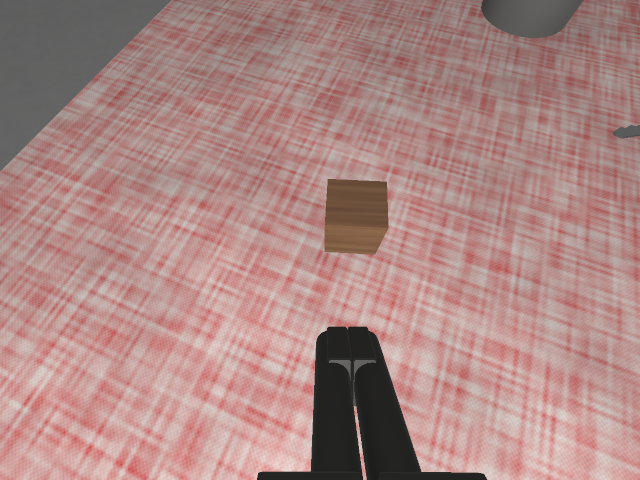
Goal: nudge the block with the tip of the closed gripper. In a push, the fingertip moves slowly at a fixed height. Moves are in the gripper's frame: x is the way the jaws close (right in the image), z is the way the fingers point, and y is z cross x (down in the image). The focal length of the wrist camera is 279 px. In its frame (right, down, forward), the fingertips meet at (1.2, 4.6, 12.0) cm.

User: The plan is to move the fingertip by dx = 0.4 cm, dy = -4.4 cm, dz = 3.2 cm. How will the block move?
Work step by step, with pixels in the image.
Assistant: The push goes from (347, 347) to (351, 232).
In the image, it goes mostly up.
The center of mass is at (353, 219). Projected to the push's height, it's at (352, 223).
The push's line passes through the center of mass.
Pushing up, through the center of mass, slides it with almost no turn.
Answer: It slides along with almost no turn.
